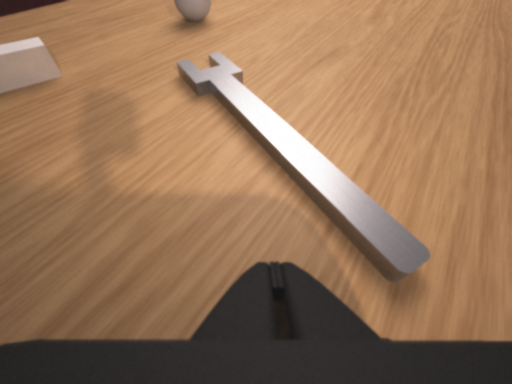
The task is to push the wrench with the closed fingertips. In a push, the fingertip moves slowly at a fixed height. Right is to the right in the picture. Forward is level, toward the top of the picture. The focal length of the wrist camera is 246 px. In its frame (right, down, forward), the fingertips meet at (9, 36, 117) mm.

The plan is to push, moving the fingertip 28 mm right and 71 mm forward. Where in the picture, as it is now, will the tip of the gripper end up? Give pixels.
(312, 164)

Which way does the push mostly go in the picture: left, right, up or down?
up

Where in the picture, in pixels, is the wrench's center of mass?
(259, 120)

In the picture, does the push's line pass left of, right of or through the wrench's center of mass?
Right of it

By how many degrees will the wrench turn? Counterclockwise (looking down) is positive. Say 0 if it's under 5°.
10

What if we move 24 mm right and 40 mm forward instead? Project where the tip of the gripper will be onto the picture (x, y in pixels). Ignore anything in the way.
(311, 201)

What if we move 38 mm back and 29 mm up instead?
(287, 354)
